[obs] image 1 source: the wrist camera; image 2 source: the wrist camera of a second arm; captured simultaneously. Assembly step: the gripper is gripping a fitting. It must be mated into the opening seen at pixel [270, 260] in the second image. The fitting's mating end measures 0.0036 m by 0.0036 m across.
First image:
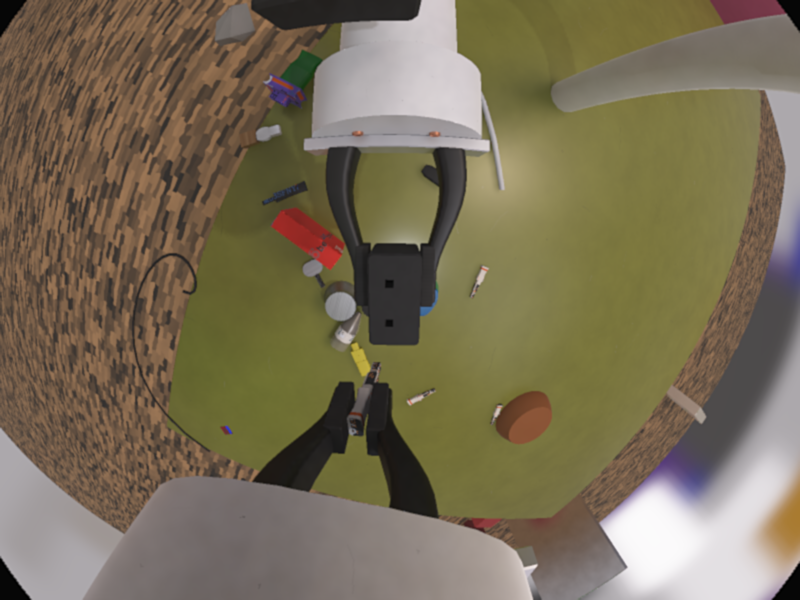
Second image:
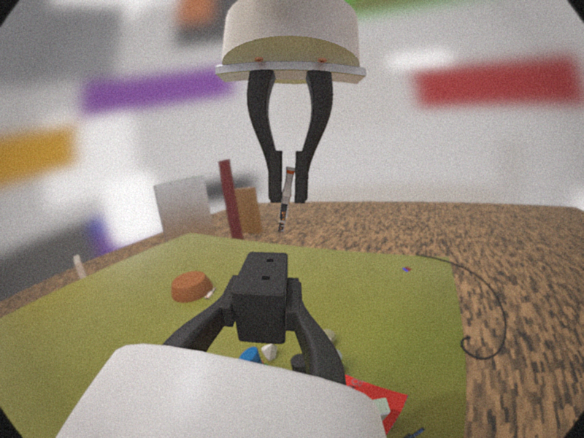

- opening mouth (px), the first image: (389, 323)
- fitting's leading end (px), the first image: (377, 364)
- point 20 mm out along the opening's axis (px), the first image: (387, 342)
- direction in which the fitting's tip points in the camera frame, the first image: [0.14, -0.39, 0.91]
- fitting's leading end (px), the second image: (280, 231)
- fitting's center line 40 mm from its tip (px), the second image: (290, 168)
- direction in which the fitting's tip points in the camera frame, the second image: [-0.16, 0.97, 0.17]
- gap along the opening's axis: 12.3 mm
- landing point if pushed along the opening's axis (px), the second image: (280, 249)
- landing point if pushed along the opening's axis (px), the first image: (379, 352)
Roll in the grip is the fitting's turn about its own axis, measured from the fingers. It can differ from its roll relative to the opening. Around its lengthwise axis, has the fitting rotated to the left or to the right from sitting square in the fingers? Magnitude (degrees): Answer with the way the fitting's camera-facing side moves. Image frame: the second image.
Unclear from this view: somewhere between 23° left and 12° right. I'd look again from closer, or from another side.
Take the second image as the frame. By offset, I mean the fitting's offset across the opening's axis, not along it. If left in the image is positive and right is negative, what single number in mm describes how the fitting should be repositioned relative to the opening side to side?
+6.5 mm
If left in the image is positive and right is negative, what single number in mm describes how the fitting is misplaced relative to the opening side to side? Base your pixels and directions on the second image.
-6.5 mm
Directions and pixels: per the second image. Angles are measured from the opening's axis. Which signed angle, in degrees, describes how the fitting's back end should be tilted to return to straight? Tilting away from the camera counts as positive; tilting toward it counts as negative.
-4°
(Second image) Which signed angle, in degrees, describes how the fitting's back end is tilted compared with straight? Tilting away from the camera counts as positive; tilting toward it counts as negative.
+4°
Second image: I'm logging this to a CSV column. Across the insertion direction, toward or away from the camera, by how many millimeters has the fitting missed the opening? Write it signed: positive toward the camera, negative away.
-15.8
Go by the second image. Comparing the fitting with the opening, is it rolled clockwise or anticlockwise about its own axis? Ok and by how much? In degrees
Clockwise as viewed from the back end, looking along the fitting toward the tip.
Unclear from this view: probably between 0° and 36° anticlockwise. A closer look or another angle would help.
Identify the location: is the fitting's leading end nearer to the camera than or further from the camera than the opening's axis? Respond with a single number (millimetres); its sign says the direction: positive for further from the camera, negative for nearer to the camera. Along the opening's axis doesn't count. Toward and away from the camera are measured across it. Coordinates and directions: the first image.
+16.8
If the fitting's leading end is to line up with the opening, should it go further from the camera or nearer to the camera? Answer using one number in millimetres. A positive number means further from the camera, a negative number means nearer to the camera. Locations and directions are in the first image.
-16.8
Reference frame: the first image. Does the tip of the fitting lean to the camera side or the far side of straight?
It leans to the camera side, by 5°.
